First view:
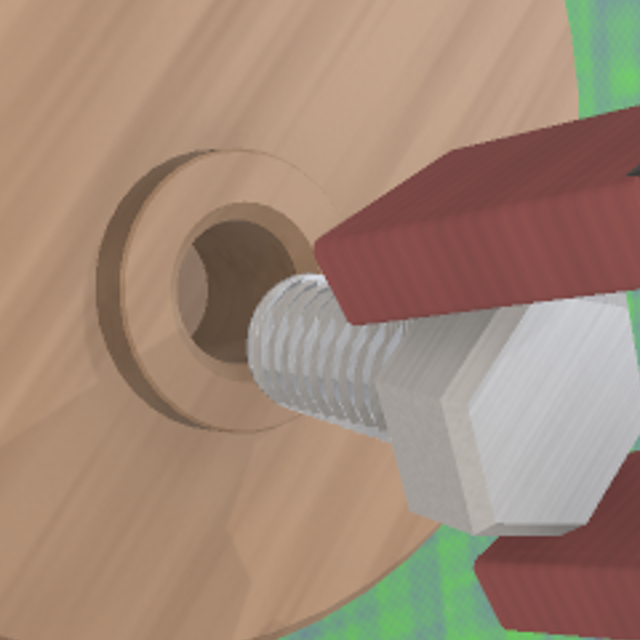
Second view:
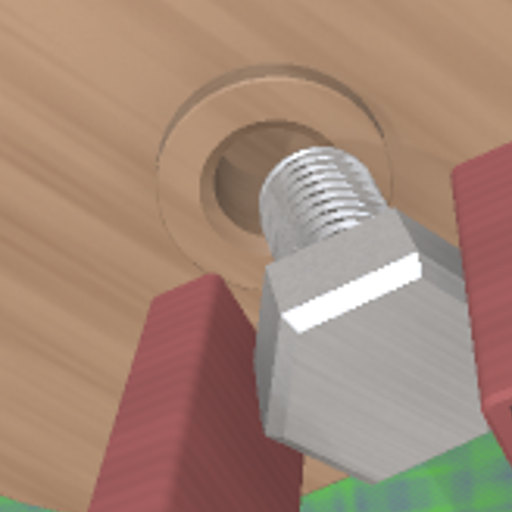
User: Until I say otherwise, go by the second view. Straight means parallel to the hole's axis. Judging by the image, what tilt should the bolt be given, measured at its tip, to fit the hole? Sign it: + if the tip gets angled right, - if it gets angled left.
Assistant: 7°
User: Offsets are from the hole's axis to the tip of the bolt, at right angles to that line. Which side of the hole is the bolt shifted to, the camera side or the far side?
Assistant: The camera side, 1.5 mm.
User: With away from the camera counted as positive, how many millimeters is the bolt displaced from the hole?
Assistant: -1.5 mm
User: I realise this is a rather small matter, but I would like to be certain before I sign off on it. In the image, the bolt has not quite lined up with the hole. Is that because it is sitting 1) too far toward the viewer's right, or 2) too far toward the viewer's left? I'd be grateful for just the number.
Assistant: 1
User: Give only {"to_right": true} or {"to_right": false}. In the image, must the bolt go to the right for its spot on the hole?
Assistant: {"to_right": false}
